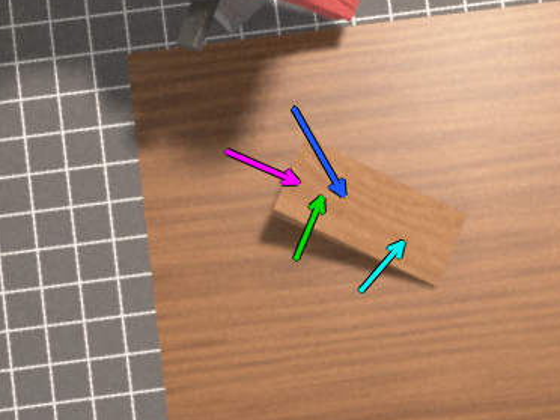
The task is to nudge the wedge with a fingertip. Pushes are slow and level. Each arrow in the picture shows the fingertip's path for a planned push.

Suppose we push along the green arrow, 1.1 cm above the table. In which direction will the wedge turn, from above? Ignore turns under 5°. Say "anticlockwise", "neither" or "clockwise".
clockwise

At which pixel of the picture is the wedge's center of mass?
[348, 203]

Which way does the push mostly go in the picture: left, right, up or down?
up
